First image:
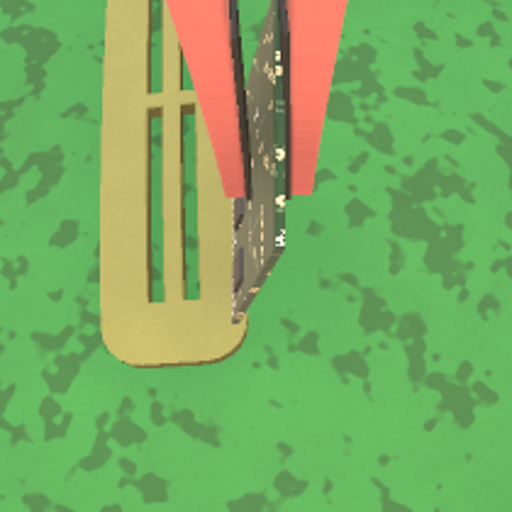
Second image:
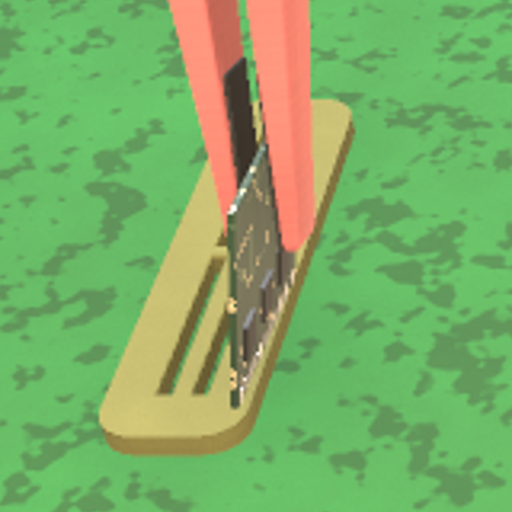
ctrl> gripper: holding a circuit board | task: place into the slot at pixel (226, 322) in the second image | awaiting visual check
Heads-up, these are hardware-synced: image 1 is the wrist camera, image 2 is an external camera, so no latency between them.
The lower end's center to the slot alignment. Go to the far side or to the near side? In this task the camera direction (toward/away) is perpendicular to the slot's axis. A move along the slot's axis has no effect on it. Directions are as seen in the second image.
Far side

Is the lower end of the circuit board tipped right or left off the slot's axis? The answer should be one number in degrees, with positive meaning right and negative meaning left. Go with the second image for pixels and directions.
-10

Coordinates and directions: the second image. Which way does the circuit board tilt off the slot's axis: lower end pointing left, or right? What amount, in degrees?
10 deg left

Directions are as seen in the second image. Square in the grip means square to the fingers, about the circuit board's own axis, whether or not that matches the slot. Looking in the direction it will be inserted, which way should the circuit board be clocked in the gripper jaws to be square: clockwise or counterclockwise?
Counterclockwise

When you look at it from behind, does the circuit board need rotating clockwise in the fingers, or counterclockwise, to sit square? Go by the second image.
counterclockwise

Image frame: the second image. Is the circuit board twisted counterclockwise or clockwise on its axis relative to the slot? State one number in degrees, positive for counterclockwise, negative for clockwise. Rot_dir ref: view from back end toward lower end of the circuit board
-3

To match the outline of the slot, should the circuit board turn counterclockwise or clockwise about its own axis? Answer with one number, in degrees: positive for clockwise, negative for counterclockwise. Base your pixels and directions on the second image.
-3

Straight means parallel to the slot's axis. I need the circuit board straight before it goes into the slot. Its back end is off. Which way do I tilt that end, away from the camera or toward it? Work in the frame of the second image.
Away from the camera.
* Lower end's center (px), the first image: (236, 220)
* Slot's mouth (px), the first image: (189, 195)
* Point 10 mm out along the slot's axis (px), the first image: (183, 178)
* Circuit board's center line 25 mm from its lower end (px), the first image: (252, 175)
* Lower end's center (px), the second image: (264, 339)
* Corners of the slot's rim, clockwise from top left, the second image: (244, 255), (259, 255), (207, 393), (191, 394)
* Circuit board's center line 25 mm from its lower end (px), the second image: (264, 251)
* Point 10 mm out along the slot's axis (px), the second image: (217, 287)
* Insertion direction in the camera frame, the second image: [0.04, 0.76, 0.65]
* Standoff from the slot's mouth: 0.8 mm
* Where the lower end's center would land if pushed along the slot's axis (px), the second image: (265, 342)
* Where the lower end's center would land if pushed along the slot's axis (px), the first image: (236, 221)
